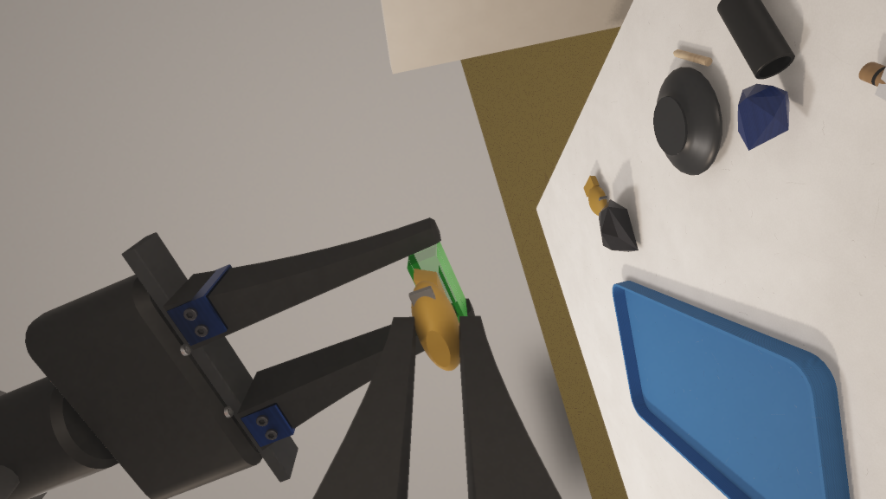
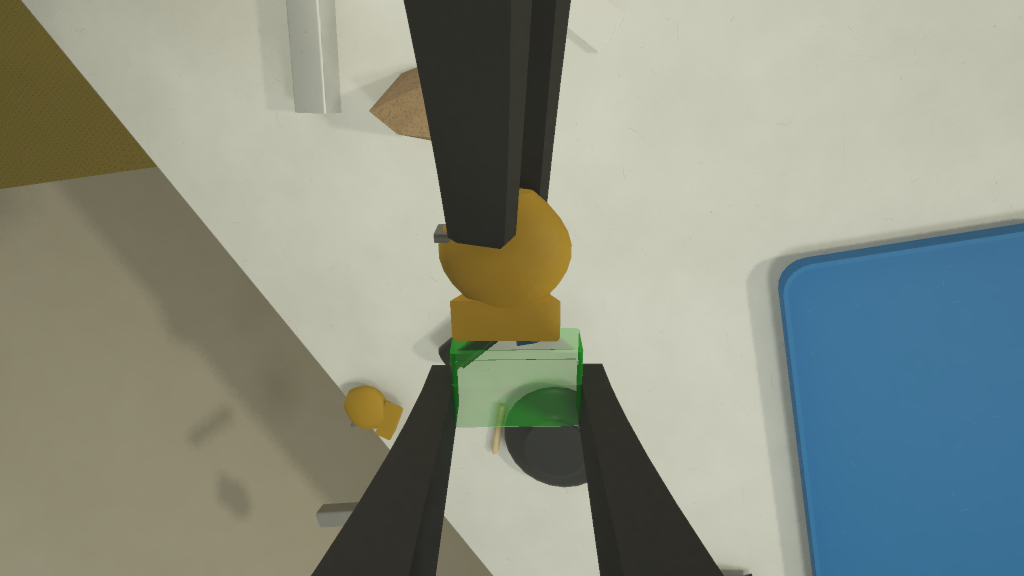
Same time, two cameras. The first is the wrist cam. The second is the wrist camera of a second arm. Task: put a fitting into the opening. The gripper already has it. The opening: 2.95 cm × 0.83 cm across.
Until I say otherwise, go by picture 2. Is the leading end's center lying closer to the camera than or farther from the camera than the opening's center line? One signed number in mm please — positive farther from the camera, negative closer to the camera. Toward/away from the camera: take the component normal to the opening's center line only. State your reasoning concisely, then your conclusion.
Picture 2: leading end at (506, 334), opening at (516, 340)
Picture 1: leading end at (436, 294), opening at (438, 297)
Let g be the gap along the axis, d the offset away from picture 2's camera, and s the offset to the right in picture 2
s ≈ -2.6 mm
In picture 2 it looks 1.6 mm out along the axis: 0.86 g + 0.51 d = 1.6
In picture 1 it looks -0.9 mm across the axis (right is positive): 0.92 d + 0.39 s = -0.9
Solving: g = 1.8 mm, d = 0.1 mm
Final answer: 0.1
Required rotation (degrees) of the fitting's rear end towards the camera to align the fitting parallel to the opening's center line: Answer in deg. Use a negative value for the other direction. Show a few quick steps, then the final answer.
Leading end at (506, 334)
20 mm back along its center line: (505, 264)
If it were straight, that would be at (505, 265)
The difference has a component of 0.8 px farther from the camera
At about 1.59 px/mm, that's 0.8 / 1.59 = 0.5 mm
Its rear end leans asin(0.5 / 20) = 1° that way, so its leading end points closer to the camera
Final answer: 1
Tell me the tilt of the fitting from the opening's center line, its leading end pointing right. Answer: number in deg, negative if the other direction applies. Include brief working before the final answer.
Leading end at (506, 334)
20 mm back along its center line: (505, 264)
If it were straight, that would be at (505, 265)
The difference has a component of 0.0 px left
At about 4.0 px/mm, that's 0.0 / 4.0 = 0.0 mm
Its rear end leans asin(0.0 / 20) = 0° that way
Final answer: 0
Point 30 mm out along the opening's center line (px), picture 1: (438, 338)
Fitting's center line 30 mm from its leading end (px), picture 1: (437, 335)
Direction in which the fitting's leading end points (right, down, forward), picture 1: [-0.03, -0.37, 0.93]
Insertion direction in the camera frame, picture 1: [-0.01, -0.38, 0.93]
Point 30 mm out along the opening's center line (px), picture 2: (514, 234)
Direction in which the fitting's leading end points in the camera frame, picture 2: [0.02, 0.91, 0.41]
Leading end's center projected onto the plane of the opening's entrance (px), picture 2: (506, 340)
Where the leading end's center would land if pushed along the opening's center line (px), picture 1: (436, 292)
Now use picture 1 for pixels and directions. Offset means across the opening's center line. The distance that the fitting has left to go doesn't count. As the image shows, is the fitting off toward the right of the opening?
No
